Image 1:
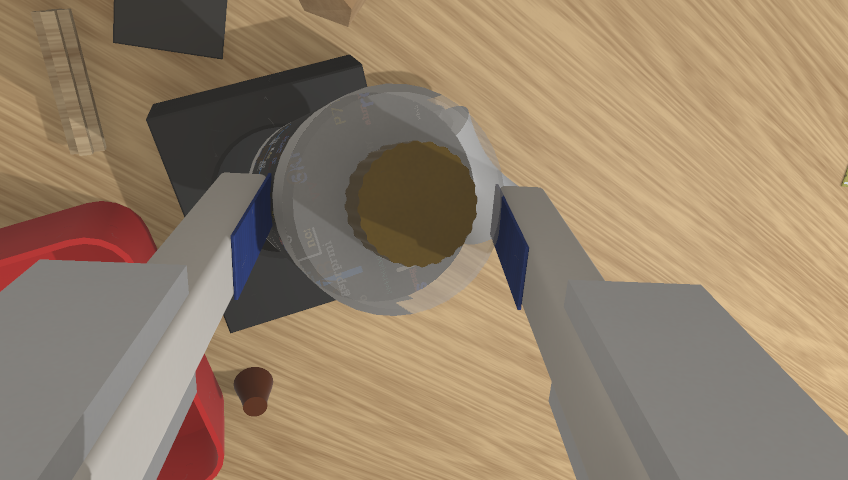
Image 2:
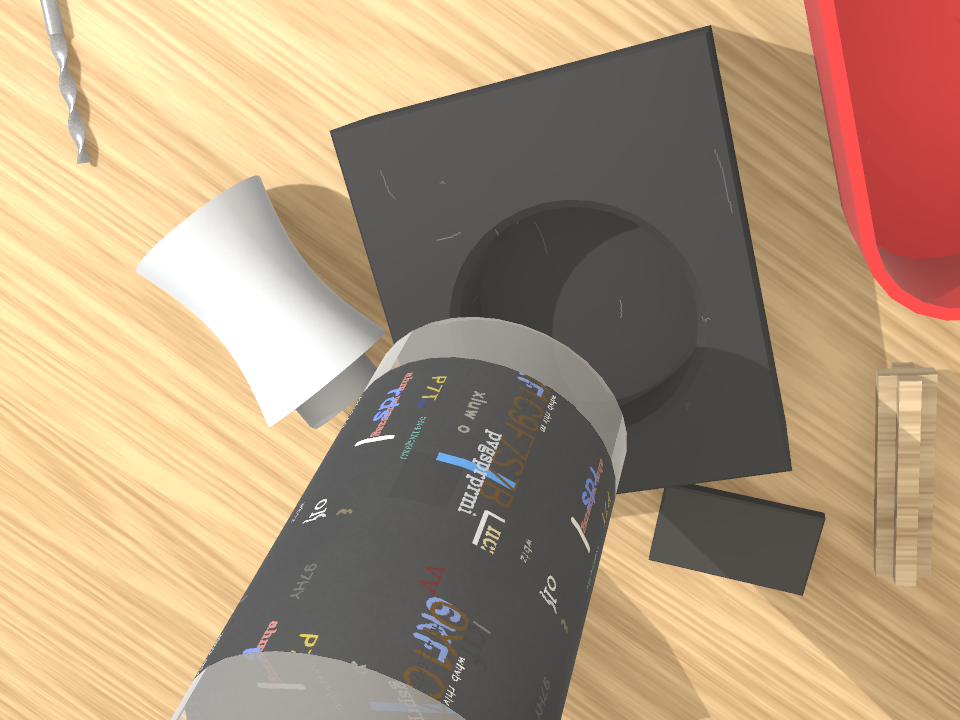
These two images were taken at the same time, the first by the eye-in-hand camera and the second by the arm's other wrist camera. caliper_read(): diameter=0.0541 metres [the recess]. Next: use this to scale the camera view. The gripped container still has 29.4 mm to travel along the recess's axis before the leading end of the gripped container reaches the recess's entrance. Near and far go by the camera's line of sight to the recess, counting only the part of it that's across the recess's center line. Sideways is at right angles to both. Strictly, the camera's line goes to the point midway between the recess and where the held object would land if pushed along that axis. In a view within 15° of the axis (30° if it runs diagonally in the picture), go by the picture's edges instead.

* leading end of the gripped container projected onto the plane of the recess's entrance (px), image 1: (312, 167)
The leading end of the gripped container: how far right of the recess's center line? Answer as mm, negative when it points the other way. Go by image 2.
-6
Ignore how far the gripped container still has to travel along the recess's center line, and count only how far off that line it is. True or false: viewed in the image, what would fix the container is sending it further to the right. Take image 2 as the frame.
True
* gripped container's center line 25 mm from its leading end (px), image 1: (335, 192)
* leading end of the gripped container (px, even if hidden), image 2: (498, 419)
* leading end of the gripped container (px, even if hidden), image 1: (321, 190)
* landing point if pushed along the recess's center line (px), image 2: (525, 369)
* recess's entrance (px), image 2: (574, 328)
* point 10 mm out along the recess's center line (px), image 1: (287, 201)
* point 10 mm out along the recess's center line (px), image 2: (567, 342)
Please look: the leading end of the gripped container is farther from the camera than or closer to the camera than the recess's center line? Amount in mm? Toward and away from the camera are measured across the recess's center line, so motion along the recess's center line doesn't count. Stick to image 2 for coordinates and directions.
14 mm farther
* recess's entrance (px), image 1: (284, 193)
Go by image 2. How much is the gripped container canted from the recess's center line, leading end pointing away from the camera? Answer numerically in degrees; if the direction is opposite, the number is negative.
-17
